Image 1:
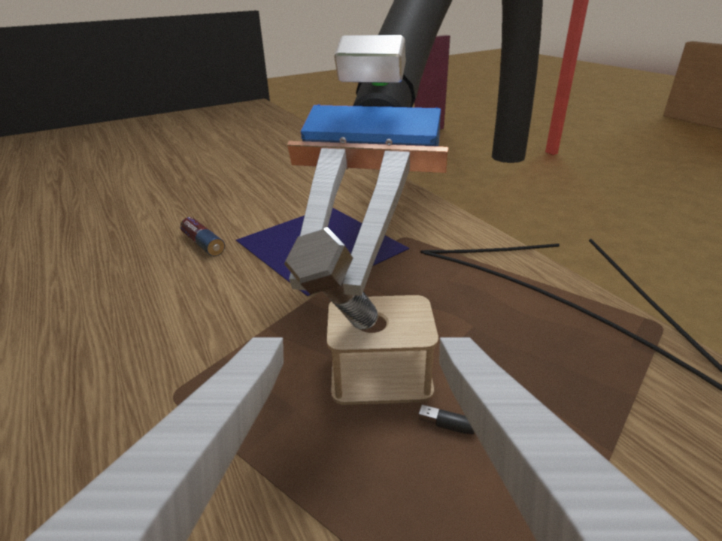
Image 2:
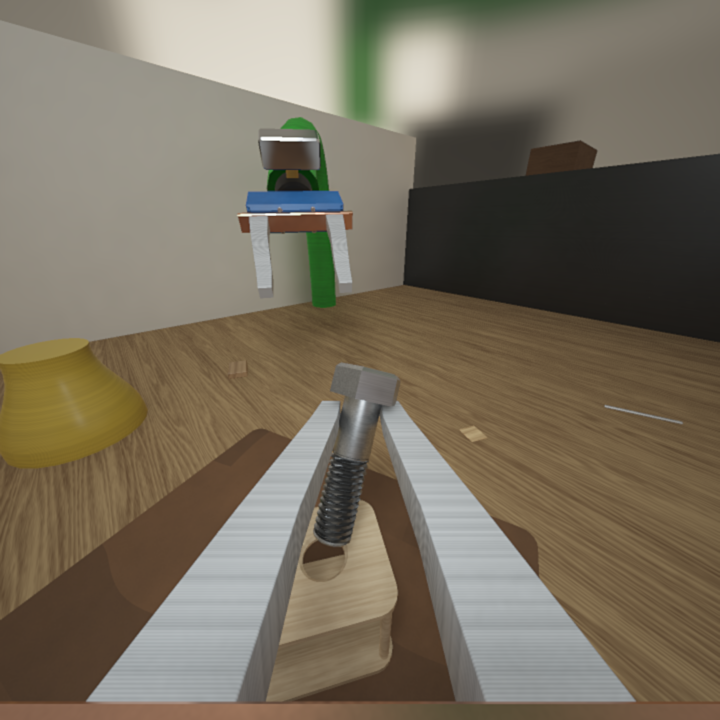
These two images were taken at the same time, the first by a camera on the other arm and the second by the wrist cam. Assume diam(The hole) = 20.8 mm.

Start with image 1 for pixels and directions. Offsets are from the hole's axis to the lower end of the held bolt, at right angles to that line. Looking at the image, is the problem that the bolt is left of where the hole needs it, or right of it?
It's left of it.

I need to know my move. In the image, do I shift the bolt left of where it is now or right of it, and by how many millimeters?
Right of it, 4.7 mm

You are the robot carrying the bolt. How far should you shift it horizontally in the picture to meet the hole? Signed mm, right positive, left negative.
+4.7 mm

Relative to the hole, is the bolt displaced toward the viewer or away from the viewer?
Toward the viewer

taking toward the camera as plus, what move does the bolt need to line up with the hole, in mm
-3.9 mm

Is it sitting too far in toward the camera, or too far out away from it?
Too far in toward the camera

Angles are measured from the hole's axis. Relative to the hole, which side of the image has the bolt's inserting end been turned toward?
Right

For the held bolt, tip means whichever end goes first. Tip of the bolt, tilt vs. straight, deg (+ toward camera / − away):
-26°

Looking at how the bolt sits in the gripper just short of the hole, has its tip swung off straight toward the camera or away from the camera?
Its tip has swung 26° away from the camera.
